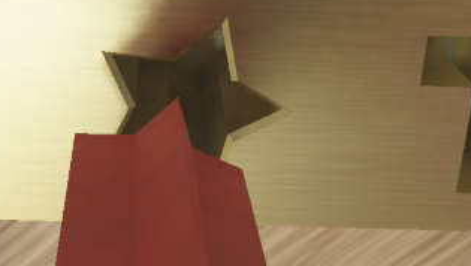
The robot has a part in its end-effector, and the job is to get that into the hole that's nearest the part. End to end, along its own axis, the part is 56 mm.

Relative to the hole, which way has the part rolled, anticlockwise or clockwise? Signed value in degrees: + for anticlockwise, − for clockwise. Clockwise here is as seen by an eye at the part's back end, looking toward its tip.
+3.7
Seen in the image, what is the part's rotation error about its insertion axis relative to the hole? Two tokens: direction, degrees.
anticlockwise 3.7
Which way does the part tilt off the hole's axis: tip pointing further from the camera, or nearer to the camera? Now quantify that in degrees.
Nearer, 0.2°
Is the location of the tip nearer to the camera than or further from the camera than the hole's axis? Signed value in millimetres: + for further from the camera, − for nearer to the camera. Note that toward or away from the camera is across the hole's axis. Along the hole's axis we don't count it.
+3.2
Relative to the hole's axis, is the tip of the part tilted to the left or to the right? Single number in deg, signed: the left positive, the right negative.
+2.8
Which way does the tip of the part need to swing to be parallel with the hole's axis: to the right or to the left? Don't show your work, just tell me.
Right
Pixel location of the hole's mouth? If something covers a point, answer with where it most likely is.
(187, 110)
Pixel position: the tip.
(152, 170)
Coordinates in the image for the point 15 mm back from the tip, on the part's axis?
(155, 252)
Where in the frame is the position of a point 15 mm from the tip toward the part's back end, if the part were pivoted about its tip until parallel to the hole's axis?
(149, 252)
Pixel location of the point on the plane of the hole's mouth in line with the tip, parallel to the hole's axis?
(153, 128)
